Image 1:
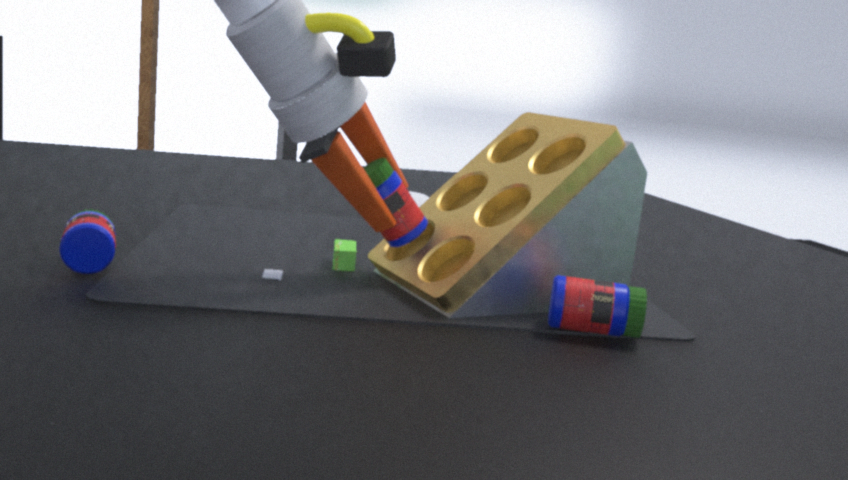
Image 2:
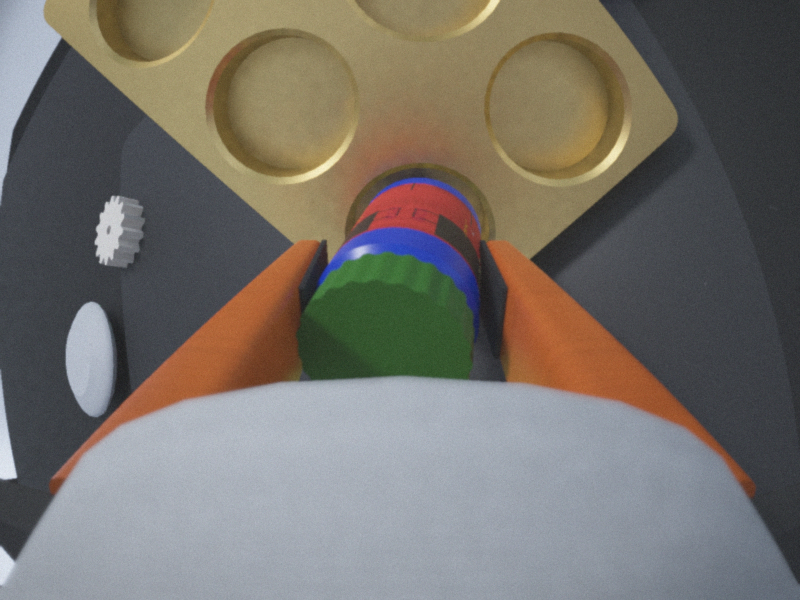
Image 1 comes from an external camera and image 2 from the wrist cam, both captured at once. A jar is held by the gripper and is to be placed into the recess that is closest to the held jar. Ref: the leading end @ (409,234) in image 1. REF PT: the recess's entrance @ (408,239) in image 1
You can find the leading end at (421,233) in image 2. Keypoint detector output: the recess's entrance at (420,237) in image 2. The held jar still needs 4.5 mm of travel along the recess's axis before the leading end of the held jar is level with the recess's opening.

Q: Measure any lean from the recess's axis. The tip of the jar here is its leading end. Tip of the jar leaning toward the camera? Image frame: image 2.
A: Yes

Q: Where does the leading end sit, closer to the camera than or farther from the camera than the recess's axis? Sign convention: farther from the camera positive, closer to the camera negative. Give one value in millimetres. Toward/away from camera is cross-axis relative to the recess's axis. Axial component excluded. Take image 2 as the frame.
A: -3.2

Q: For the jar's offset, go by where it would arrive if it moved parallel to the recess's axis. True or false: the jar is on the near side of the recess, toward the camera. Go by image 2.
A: True

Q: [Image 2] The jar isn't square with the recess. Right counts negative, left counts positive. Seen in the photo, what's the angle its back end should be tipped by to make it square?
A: -9°

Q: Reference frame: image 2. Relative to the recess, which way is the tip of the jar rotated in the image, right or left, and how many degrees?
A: Right, 9 degrees
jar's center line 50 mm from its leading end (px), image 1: (377,186)
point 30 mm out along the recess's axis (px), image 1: (389,213)
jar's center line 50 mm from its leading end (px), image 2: (394,317)
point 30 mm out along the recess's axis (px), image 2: (424,276)
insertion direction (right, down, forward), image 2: [0.01, -0.47, 0.88]
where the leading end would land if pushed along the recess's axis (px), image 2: (421,228)
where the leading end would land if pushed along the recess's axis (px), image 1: (412,238)
